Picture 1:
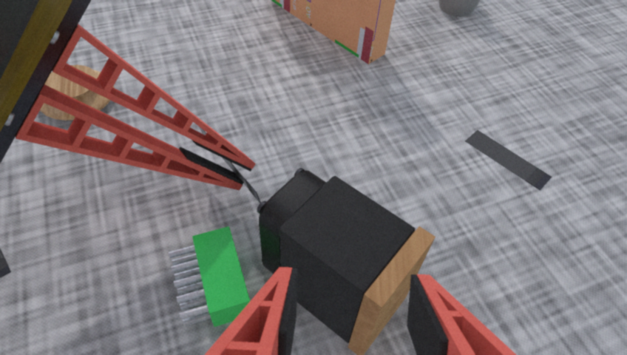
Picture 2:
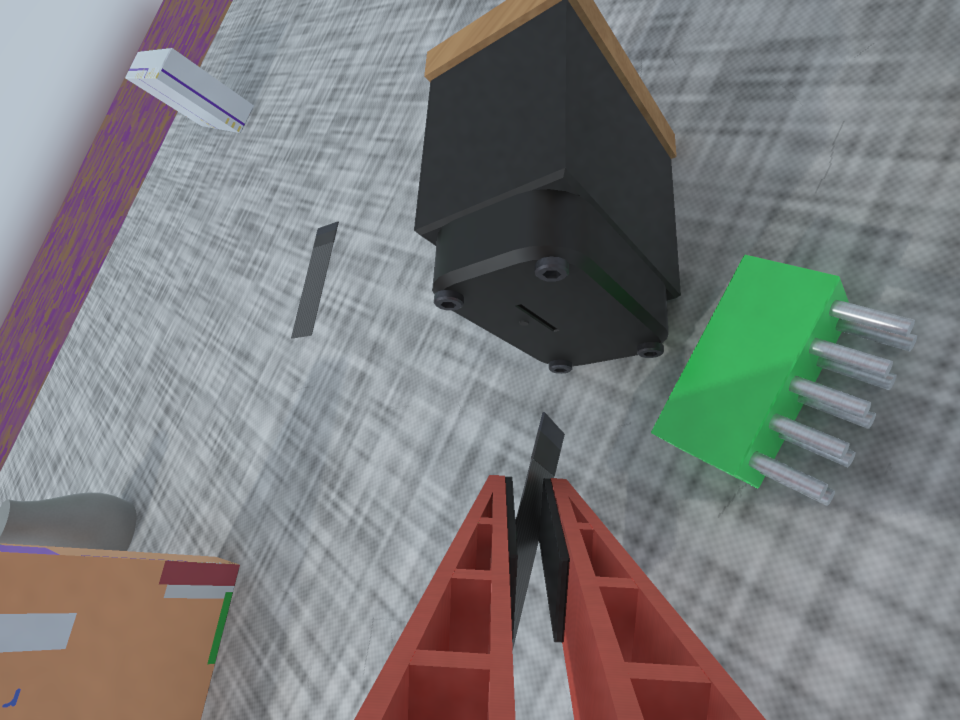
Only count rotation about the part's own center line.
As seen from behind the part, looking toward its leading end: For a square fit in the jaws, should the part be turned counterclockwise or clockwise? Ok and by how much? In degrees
clockwise, 24°

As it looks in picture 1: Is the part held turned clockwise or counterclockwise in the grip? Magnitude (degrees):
clockwise, 24°

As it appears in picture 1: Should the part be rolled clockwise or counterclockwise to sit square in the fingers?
counterclockwise
